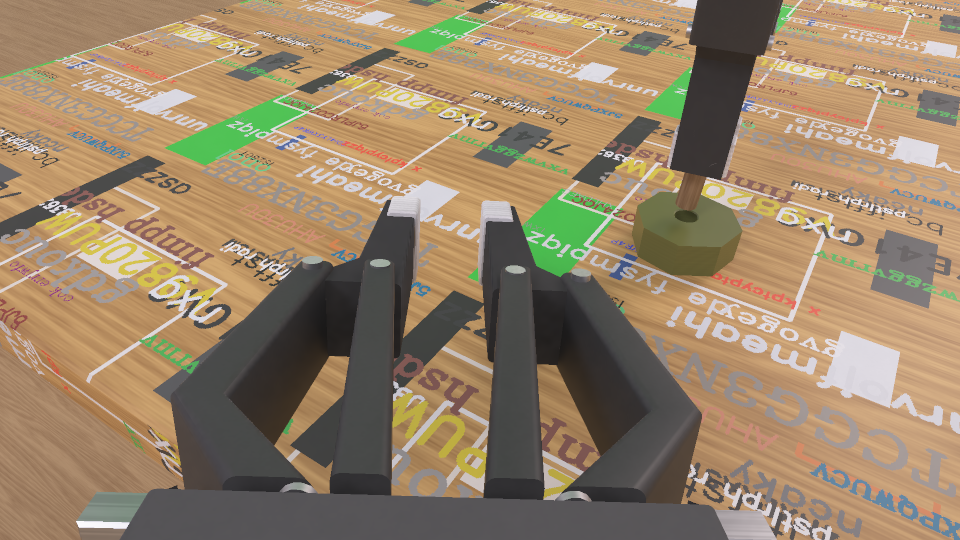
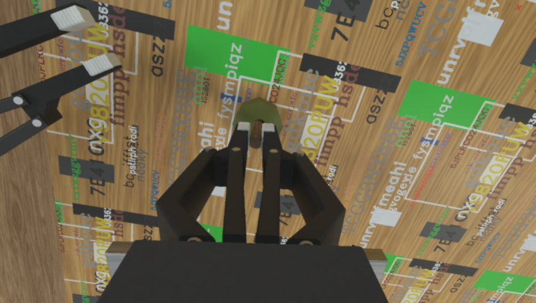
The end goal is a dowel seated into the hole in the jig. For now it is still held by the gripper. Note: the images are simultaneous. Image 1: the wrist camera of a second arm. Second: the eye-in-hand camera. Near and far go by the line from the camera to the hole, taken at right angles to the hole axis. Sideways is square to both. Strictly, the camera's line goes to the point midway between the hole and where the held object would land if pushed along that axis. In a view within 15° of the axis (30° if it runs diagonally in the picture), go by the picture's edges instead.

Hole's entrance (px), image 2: (259, 124)
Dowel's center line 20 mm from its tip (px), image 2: (256, 135)
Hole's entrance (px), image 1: (686, 215)
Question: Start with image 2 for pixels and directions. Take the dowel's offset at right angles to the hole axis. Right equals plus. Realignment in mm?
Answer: 1.6 mm
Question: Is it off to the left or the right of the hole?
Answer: left
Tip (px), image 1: (686, 204)
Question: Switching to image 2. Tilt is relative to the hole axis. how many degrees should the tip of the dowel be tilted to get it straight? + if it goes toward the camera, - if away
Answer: -3°
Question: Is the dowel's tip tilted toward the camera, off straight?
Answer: Yes.
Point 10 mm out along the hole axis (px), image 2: (259, 128)
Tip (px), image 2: (257, 125)
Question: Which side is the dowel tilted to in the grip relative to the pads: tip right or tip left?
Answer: Right
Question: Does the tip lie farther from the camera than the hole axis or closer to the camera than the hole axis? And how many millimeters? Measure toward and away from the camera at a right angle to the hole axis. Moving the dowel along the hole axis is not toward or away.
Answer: 1.3 mm closer
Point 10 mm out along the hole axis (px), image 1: (691, 195)
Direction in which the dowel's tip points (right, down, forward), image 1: [-0.06, 0.74, 0.67]
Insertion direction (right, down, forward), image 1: [-0.02, 0.78, 0.62]
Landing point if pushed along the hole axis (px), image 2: (257, 123)
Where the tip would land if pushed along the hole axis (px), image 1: (682, 216)
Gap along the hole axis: 6.5 mm
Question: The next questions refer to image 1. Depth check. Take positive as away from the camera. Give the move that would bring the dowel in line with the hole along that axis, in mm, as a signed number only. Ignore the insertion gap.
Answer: +1.6
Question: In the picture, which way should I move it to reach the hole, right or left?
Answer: right
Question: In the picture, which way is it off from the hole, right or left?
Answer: left
